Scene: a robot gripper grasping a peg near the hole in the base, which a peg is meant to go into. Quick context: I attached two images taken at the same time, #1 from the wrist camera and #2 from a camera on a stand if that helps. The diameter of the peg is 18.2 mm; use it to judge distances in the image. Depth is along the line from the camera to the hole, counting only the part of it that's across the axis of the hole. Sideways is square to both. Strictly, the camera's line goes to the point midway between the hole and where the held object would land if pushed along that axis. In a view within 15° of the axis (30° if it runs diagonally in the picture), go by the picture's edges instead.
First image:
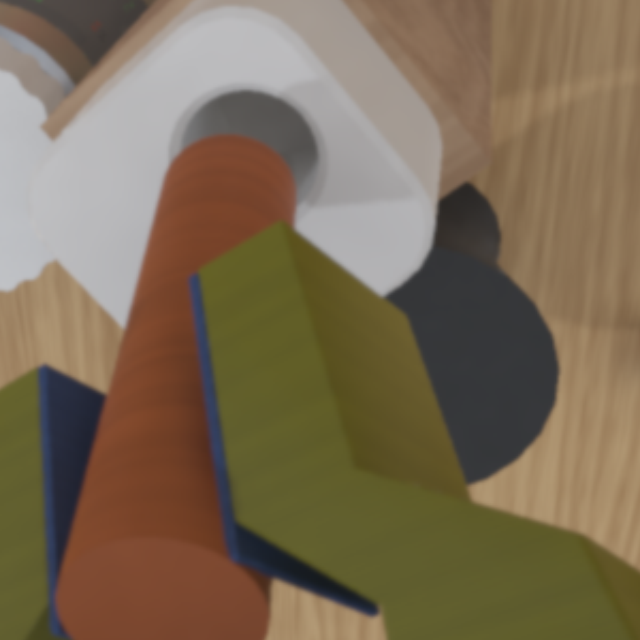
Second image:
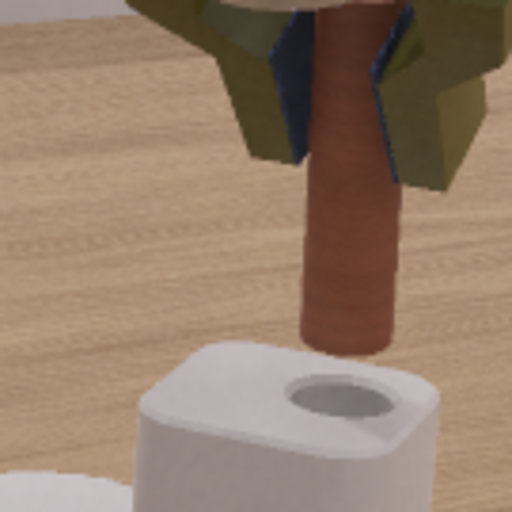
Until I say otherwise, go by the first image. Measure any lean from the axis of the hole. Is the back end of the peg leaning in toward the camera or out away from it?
away

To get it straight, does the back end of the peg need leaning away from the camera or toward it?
Toward the camera

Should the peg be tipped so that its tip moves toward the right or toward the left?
Its tip should move toward the right.
